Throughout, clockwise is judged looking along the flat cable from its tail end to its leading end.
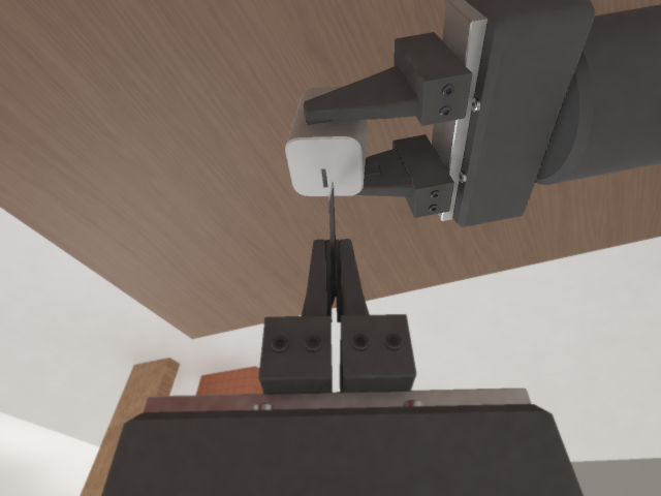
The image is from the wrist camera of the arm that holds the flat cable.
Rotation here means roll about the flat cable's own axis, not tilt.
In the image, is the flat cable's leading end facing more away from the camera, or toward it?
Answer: away
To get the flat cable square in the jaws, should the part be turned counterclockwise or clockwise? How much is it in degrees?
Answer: 10° counterclockwise
